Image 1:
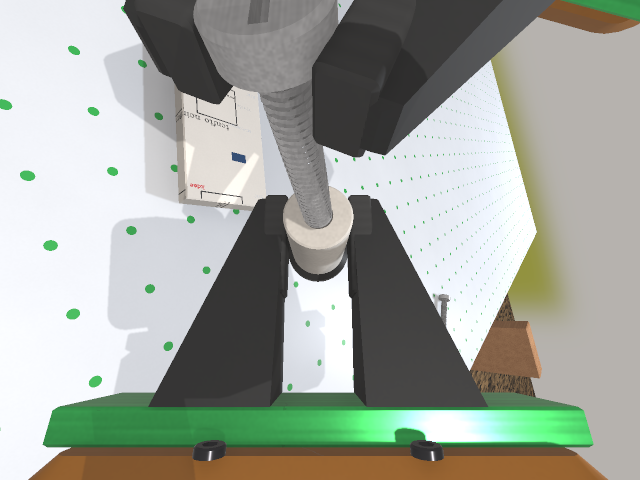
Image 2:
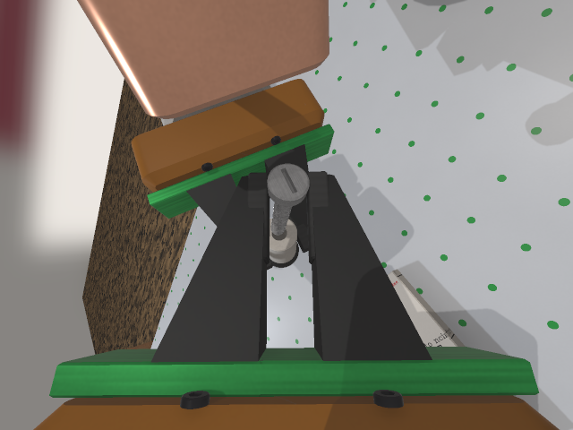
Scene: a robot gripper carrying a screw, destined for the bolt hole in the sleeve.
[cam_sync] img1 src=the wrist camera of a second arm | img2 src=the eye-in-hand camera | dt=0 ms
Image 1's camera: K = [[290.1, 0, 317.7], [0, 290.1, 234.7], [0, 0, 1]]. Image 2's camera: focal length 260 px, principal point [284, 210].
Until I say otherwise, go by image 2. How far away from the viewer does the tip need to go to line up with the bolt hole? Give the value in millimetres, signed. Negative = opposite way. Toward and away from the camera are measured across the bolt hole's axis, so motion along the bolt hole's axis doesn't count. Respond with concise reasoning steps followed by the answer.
Image 2: tip at [277, 228], bolt hole at [279, 233]
Image 1: tip at [317, 215], bolt hole at [318, 214]
Let g be the gap along the axis, d the offset away from image 2's camera, and s the offset to the right in image 2
s ≈ -0.3 mm
In image 2 it looks 2.0 mm out along the axis: 0.3 g + 0.95 d = 2.0
In image 1 it looks -0.1 mm out along the axis: 0.39 g - 0.88 d + 0.27 s = -0.1
Solving: g = 2.7 mm, d = 1.2 mm
Answer: -1.2
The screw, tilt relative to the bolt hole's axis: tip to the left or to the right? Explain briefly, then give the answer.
Tip at [277, 228]
30 mm back along its center line: [285, 196]
If it were straight, that would be at [273, 196]
The difference has a component of 11.5 px to the right
At about 3.32 px/mm, that's 11.5 / 3.32 = 3.5 mm
Its tail end leans asin(3.5 / 30) = 7° that way, so its tip points to the left
Answer: left
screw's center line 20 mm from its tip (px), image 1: [302, 153]
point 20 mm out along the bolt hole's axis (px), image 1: [318, 161]
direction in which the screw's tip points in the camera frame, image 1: [0.11, 0.37, 0.92]
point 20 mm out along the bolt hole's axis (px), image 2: [277, 215]
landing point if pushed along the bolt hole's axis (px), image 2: [278, 230]
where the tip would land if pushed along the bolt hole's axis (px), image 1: [318, 220]
